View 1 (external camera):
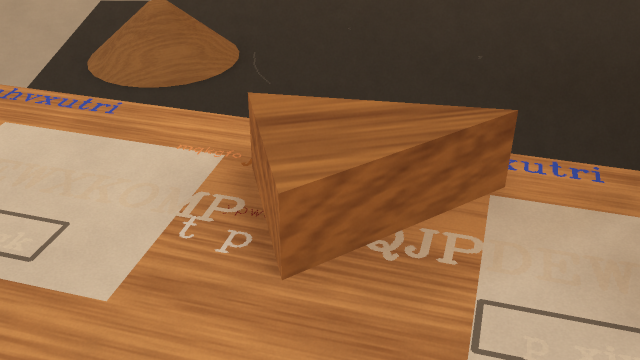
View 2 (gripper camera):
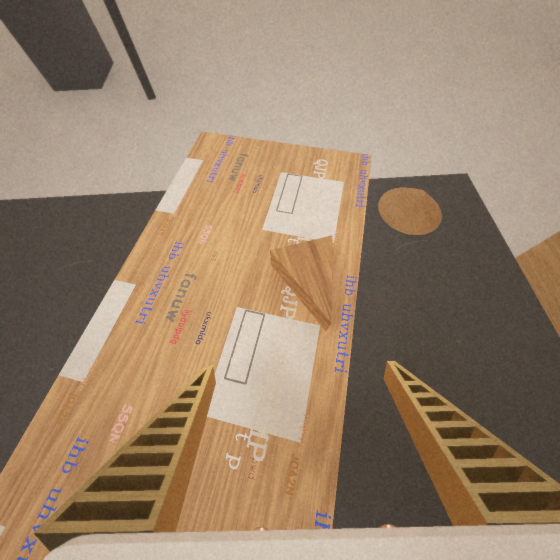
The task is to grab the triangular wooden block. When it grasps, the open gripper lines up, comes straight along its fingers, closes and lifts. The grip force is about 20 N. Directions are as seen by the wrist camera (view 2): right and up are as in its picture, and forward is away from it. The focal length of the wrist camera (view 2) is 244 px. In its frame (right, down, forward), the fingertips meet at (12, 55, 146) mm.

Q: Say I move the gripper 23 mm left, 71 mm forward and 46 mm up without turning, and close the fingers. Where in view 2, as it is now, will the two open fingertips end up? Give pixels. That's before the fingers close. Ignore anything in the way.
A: (209, 291) and (324, 289)

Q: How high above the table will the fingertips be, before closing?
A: 23 mm

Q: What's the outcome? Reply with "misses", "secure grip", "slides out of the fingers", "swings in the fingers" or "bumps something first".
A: bumps something first

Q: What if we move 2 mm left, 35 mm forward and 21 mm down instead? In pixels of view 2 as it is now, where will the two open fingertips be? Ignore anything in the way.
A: (224, 384) and (361, 381)

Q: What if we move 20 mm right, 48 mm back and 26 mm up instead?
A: (232, 355) and (486, 349)

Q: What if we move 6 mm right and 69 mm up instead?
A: (224, 259) and (394, 254)

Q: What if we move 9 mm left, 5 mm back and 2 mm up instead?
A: (196, 373) and (373, 369)
